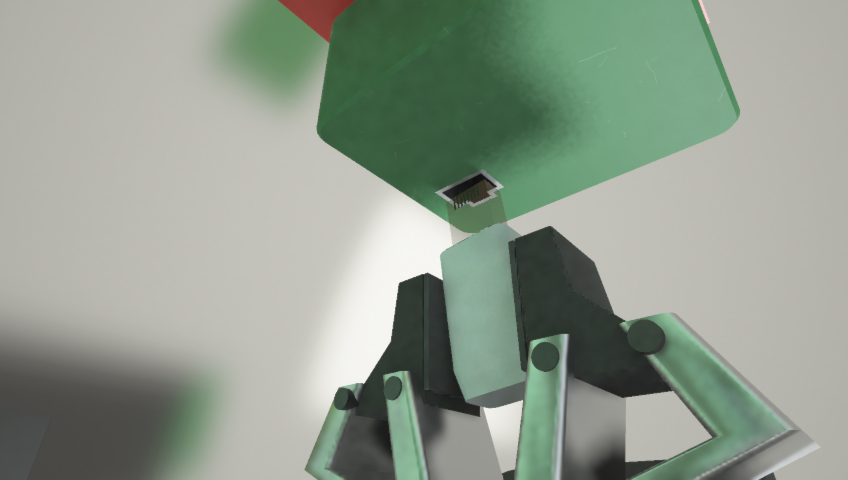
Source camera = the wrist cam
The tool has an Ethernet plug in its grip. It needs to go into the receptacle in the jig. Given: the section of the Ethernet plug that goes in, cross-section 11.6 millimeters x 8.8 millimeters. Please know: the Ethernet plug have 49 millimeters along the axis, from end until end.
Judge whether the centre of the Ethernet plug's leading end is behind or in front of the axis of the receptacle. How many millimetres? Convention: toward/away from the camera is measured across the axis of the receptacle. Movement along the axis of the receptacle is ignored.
0 mm
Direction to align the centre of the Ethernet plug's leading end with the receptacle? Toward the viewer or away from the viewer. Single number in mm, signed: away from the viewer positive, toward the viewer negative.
0
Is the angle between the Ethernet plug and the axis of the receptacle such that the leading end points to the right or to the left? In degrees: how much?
left, 5°
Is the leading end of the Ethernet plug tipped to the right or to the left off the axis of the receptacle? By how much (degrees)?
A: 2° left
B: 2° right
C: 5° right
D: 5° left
D
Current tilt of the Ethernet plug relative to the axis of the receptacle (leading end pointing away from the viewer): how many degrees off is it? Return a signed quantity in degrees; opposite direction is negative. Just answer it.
4
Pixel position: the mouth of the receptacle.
[469, 189]
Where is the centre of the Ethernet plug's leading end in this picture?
[472, 196]
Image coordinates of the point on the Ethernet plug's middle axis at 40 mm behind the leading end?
[502, 351]
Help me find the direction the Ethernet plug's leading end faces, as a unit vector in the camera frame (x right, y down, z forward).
[-0.08, -0.82, 0.57]
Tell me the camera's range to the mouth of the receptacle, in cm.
11.7 cm
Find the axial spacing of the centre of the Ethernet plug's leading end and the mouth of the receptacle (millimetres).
2 mm
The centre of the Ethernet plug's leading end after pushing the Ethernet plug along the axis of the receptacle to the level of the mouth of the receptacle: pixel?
[472, 189]
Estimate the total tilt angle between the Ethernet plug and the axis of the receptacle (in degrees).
7°
